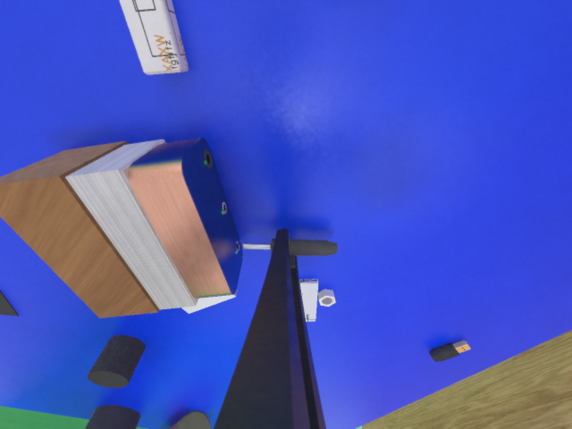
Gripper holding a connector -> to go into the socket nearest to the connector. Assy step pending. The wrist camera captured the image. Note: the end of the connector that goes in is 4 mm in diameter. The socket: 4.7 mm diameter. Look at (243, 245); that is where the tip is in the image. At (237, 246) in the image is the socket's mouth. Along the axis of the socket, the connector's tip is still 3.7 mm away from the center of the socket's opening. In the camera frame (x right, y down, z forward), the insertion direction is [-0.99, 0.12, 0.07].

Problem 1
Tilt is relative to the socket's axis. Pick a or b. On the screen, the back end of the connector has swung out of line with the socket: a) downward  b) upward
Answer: a
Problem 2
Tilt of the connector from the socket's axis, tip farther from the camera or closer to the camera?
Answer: closer
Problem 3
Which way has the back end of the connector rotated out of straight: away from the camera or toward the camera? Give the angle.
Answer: Away from the camera, 7°
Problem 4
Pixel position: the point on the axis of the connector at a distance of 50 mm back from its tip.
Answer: (321, 247)
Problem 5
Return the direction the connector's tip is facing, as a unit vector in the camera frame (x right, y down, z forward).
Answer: [-1.00, -0.03, -0.04]
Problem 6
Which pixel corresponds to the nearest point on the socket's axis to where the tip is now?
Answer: (243, 245)
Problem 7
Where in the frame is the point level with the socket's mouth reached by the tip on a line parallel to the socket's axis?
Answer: (237, 246)
